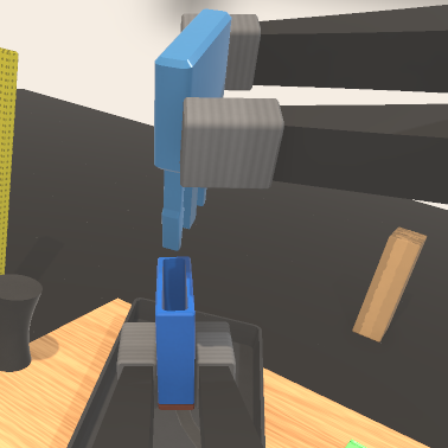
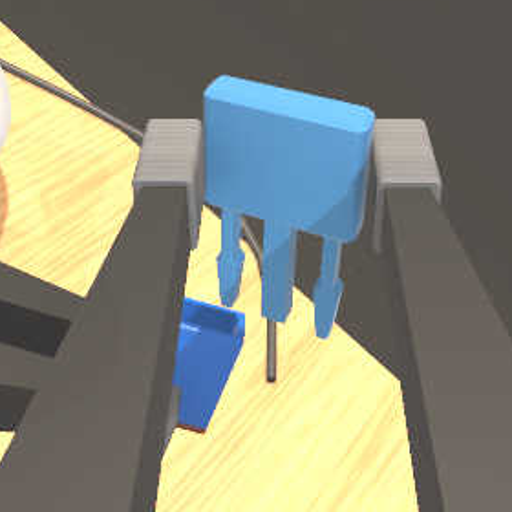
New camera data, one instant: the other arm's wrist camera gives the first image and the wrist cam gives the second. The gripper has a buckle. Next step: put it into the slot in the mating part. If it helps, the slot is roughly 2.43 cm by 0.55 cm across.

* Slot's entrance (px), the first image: (174, 282)
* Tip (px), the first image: (184, 223)
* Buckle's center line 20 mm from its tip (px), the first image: (188, 152)
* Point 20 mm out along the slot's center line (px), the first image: (173, 198)
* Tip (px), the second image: (276, 314)
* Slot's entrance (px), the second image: (176, 308)
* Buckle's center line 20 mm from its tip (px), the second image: (280, 227)
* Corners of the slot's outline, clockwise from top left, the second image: (116, 281), (239, 315), (238, 336), (111, 301)
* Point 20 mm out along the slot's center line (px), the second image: (207, 225)
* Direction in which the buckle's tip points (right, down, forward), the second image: [-0.01, 0.88, 0.48]
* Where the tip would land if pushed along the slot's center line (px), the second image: (263, 342)
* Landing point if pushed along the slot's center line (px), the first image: (184, 249)

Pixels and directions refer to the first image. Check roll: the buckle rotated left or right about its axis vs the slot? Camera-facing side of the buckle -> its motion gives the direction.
Left

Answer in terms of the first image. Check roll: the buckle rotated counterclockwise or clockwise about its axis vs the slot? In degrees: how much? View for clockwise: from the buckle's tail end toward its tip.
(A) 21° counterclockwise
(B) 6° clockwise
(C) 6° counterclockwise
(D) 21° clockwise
D

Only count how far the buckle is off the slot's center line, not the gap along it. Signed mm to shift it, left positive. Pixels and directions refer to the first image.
2.5 mm

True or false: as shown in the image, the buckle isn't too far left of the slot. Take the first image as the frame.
True

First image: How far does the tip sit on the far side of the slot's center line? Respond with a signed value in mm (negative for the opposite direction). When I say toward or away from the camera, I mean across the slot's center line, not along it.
17.1

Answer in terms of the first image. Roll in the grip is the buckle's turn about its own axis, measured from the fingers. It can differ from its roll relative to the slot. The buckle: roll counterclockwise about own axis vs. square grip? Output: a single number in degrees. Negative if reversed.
-20

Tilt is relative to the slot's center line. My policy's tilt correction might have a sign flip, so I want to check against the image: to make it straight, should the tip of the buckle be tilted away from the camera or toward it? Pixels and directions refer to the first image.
The tip should be tilted toward the camera.

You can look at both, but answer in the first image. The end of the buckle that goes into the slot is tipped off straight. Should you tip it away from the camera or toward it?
toward

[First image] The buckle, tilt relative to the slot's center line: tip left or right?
Left

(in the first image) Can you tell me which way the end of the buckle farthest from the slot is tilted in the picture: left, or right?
Right

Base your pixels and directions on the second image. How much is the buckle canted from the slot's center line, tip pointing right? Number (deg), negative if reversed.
16

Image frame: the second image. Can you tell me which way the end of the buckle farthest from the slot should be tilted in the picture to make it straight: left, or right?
Right
